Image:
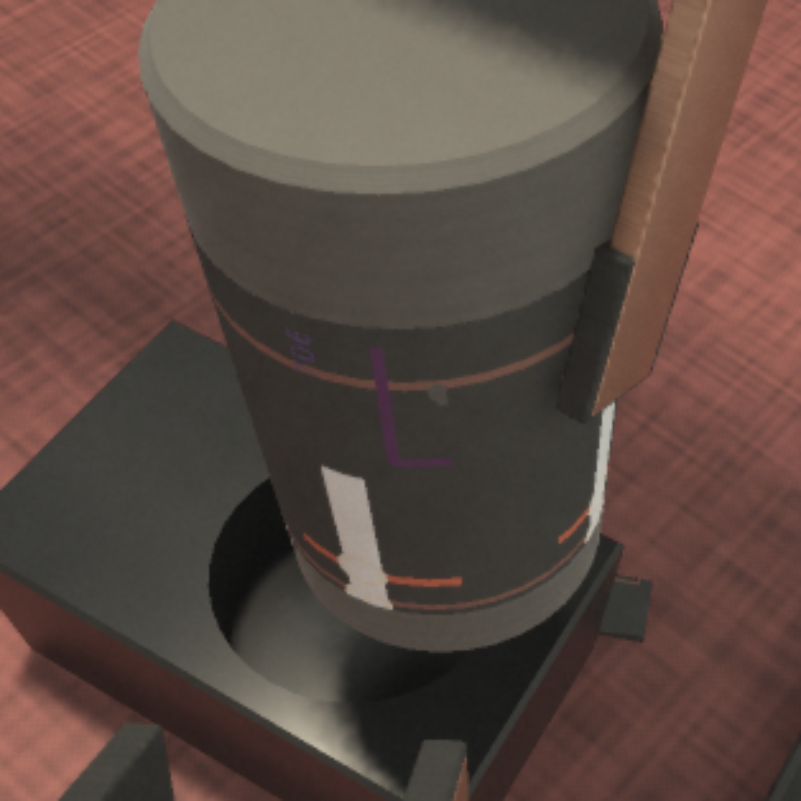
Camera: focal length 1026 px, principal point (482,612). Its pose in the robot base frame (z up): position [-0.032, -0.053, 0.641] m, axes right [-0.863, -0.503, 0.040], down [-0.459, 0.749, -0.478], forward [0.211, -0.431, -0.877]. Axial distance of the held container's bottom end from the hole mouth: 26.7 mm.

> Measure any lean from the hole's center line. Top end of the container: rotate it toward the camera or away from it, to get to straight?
Toward
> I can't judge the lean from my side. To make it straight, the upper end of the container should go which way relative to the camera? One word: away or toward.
toward
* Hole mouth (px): (357,568)
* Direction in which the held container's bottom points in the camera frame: [0.03, 0.51, 0.86]
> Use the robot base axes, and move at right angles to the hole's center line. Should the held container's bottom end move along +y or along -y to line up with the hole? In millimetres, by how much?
6.9 mm +y
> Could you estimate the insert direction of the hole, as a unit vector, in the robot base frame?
[0.00, 0.00, -1.00]
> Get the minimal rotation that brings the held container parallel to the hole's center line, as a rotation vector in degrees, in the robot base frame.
[0, -4, 0]
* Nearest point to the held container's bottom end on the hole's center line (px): (348,503)
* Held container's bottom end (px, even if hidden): (447,522)
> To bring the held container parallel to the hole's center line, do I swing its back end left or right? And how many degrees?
4° right
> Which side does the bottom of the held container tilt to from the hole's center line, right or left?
Right
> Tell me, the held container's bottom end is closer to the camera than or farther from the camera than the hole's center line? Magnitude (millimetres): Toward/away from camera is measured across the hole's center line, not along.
6.0 mm closer
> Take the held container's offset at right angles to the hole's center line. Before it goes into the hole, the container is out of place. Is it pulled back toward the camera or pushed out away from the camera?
Pulled back
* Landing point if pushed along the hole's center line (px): (445,585)
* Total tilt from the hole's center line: 4°
